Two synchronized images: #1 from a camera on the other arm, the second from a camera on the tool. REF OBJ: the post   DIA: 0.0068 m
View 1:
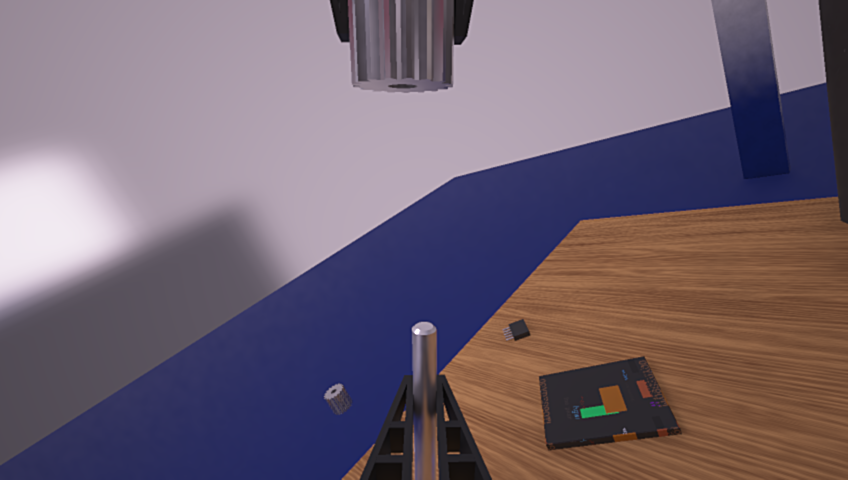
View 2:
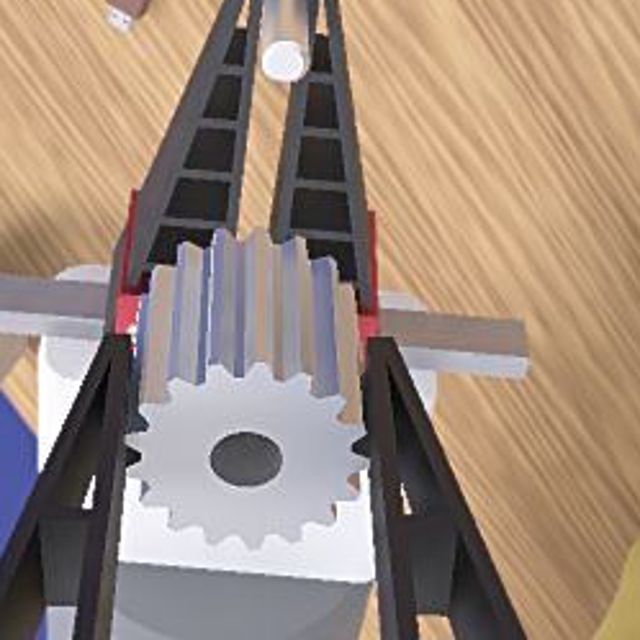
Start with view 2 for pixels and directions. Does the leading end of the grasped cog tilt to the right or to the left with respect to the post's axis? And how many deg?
0°
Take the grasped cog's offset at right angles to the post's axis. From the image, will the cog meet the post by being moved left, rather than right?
No
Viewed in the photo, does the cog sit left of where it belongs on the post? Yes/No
Yes
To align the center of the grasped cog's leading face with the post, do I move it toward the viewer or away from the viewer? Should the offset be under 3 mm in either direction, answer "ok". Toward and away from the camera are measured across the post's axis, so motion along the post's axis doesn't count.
ok
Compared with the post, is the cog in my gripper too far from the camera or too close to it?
It's too close to the camera.
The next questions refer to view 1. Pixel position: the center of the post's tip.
(424, 326)
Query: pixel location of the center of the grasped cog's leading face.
(402, 86)
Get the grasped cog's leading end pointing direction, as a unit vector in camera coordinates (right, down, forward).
[0.00, 0.97, 0.25]
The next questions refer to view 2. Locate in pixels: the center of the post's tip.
(285, 64)
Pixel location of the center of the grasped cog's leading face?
(247, 318)
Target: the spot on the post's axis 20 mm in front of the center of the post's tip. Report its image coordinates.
(286, 133)
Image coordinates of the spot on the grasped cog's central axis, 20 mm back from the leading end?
(246, 436)
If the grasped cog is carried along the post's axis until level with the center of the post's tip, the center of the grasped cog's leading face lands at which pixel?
(254, 60)
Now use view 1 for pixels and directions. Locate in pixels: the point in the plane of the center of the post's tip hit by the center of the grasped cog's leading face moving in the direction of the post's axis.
(407, 325)
